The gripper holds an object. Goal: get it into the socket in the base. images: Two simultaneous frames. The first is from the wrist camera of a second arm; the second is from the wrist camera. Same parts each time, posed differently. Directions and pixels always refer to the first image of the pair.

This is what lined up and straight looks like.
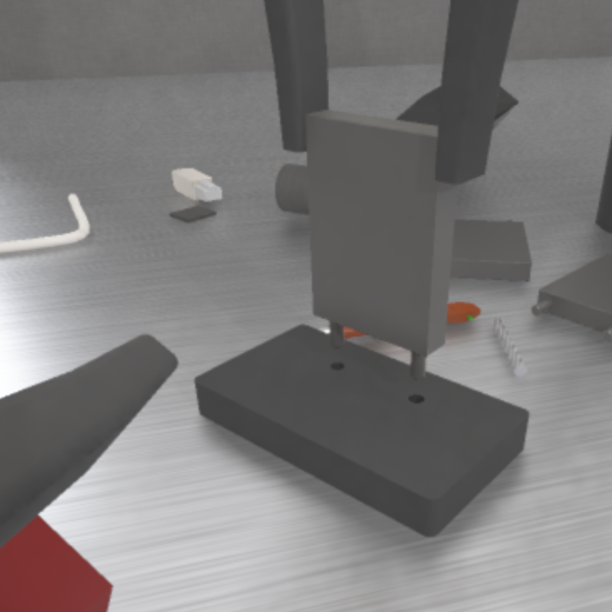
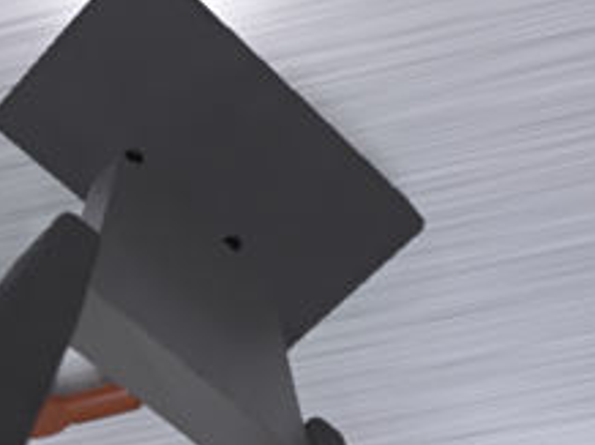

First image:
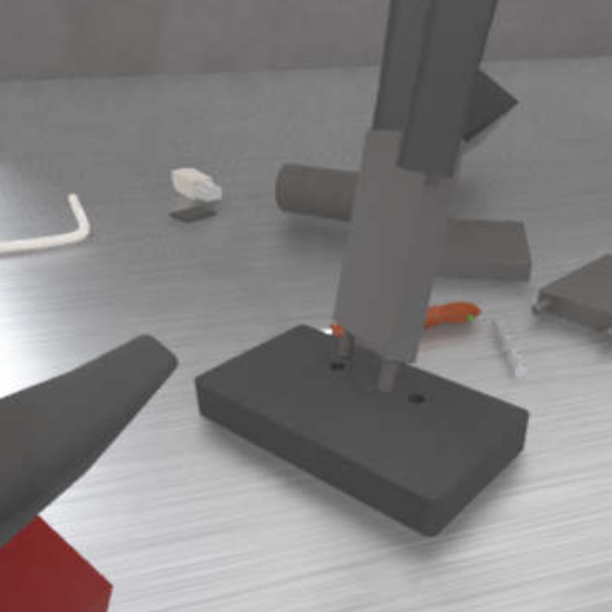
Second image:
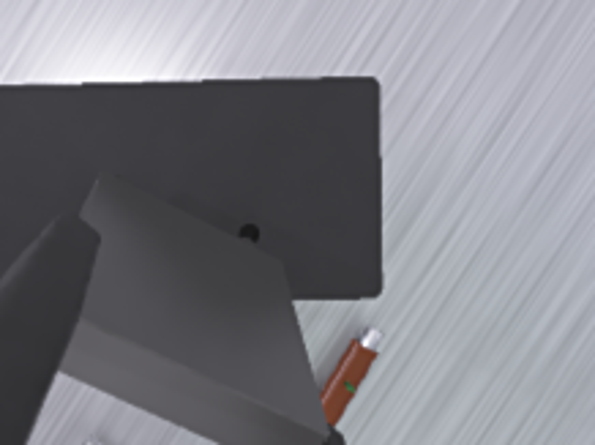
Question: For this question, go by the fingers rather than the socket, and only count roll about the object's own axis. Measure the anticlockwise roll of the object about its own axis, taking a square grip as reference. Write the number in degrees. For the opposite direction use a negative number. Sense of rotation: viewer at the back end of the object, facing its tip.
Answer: +14
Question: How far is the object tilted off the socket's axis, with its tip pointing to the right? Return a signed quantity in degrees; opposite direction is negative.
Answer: -11
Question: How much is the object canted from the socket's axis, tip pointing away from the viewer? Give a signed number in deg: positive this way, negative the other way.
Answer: -14
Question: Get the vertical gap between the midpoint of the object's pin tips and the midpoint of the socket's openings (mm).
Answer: 5.5 mm

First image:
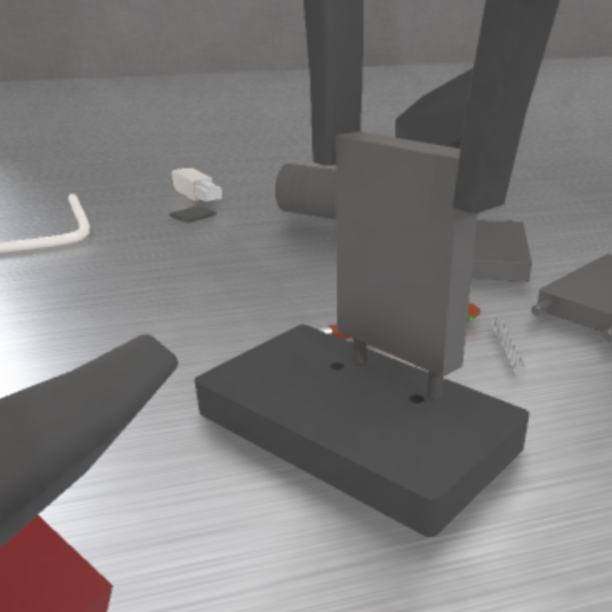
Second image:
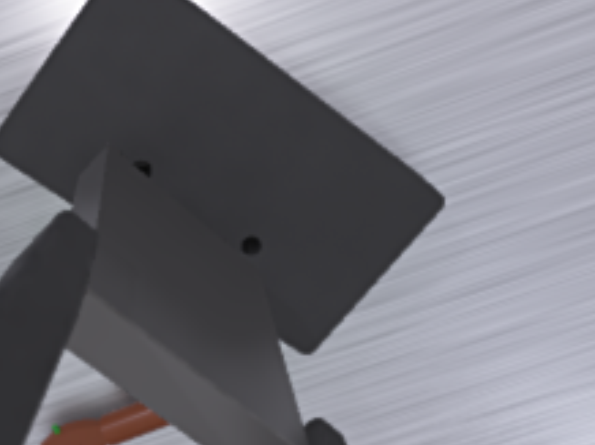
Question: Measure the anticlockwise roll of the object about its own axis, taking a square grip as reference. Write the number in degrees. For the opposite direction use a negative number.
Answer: 0
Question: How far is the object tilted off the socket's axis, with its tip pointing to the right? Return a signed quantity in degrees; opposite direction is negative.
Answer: 0
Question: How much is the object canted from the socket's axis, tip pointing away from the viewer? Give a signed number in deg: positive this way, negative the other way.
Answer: -2
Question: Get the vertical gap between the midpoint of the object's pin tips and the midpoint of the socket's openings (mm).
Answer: 2.6 mm

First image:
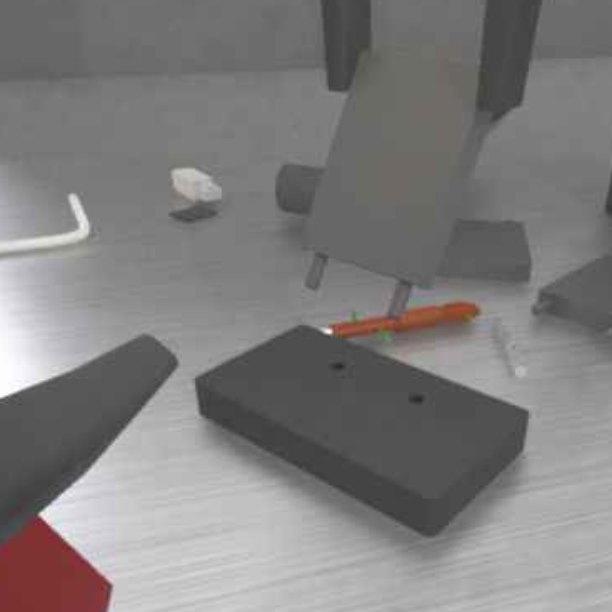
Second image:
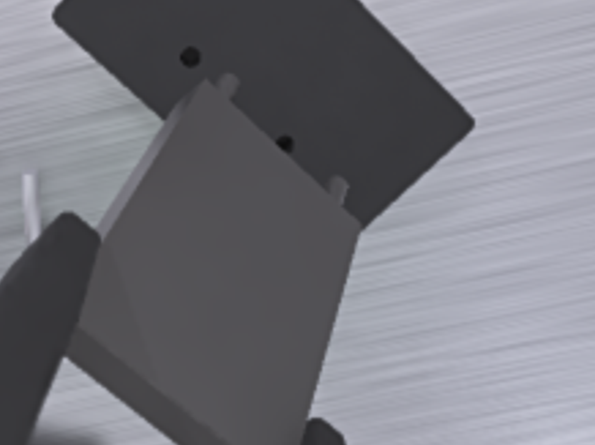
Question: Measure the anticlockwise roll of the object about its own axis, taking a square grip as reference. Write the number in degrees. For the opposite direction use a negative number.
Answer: 0
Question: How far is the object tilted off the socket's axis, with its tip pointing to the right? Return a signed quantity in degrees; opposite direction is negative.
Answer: -19
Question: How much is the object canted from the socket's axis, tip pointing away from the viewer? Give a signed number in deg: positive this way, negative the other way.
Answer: -23
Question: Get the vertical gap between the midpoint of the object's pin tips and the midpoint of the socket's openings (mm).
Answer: 28.4 mm
